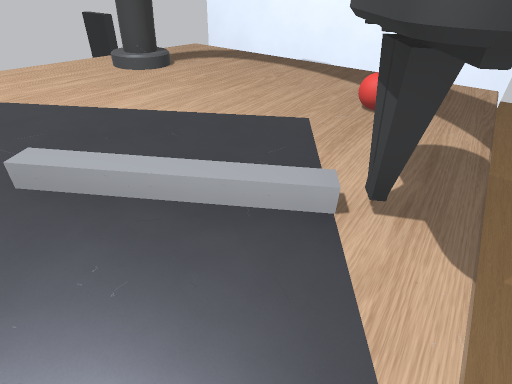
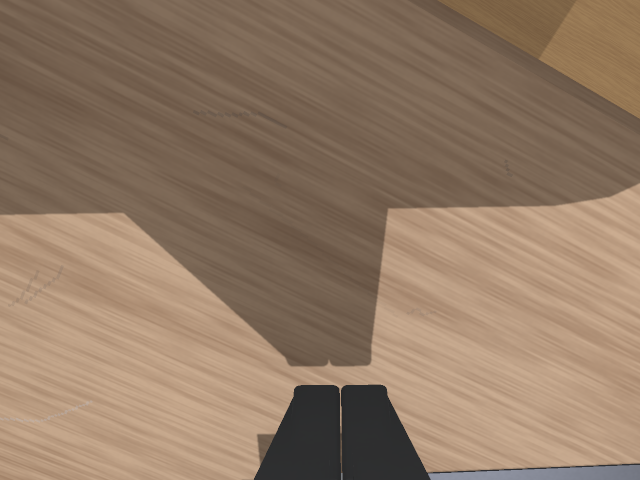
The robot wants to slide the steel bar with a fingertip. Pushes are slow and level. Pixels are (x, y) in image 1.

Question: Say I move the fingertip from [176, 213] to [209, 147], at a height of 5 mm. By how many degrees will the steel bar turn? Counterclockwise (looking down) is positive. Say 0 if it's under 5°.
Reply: 37
